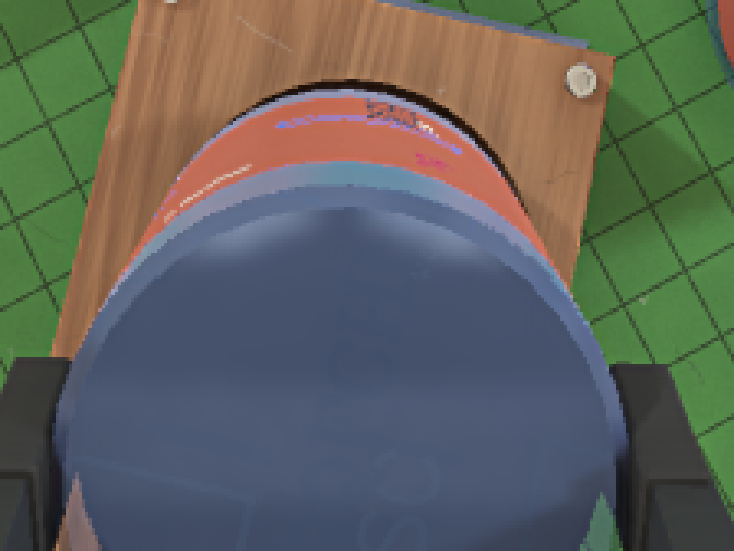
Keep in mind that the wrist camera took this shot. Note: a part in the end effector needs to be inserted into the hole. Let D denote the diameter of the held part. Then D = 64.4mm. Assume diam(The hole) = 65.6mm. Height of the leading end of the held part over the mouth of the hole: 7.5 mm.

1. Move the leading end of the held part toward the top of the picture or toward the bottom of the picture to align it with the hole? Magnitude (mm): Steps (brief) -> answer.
Leading end at (341, 281), hole at (347, 271)
Gap along the axis ≈ 7.5 mm
Pushed straight in, it lands at (340, 272)
Its miss has a component of 0.2 px toward the bottom of the picture
Scale that way ≈ 6.0 px/mm
Offset = 0.2 / 6.0 = 0.0 mm
So: 0.0 mm
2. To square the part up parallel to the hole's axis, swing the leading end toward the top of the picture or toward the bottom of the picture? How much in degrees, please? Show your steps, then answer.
Leading end at (341, 281)
50 mm back along its center line: (340, 408)
If it were straight, that would be at (344, 363)
The difference has a component of 45.3 px toward the bottom of the picture
At about 8.33 px/mm, that's 45.3 / 8.33 = 5.4 mm
Its rear end leans asin(5.4 / 50) = 6° that way, so its leading end points toward the top of the picture
So: down, 6 degrees
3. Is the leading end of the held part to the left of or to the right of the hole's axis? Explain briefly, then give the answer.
Leading end at (341, 281), hole at (347, 271)
Gap along the axis ≈ 7.5 mm
Pushed straight in, it lands at (340, 272)
Its miss has a component of 7.0 px to the left
Scale that way ≈ 5.8 px/mm
Offset = 7.0 / 5.8 = 1.2 mm
So: left
